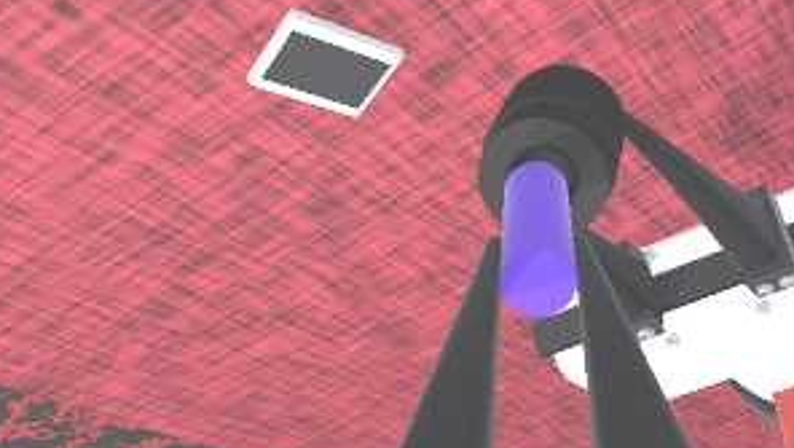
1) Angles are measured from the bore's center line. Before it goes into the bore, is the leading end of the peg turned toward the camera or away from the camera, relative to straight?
away

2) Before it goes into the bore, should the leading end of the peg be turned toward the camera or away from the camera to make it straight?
toward

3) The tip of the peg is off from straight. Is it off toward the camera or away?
away

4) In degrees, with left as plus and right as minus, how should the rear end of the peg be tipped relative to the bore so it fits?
+9°

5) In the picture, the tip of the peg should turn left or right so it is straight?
right

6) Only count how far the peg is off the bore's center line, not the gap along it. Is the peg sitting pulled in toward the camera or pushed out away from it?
Pulled in toward the camera, 2 mm.

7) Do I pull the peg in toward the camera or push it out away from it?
Push it out away from the camera, 2 mm.

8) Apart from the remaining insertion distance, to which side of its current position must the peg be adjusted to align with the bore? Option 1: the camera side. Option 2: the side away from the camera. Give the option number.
2
